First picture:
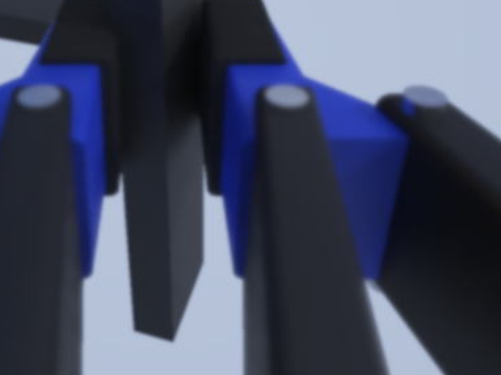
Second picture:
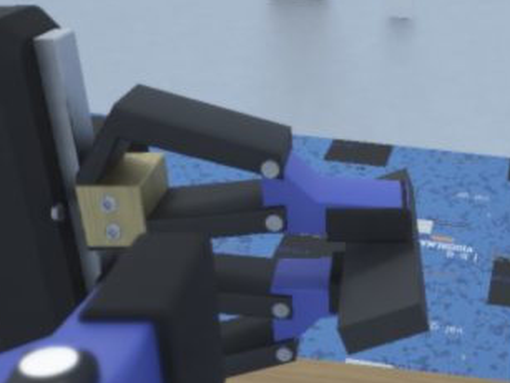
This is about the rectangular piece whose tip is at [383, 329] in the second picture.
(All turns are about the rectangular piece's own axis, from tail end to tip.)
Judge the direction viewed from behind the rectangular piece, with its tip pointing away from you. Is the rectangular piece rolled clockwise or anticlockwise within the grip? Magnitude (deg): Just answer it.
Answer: Clockwise, 19°
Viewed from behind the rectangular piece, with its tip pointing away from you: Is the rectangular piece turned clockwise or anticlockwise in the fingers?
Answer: Clockwise
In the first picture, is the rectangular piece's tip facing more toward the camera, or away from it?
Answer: Away
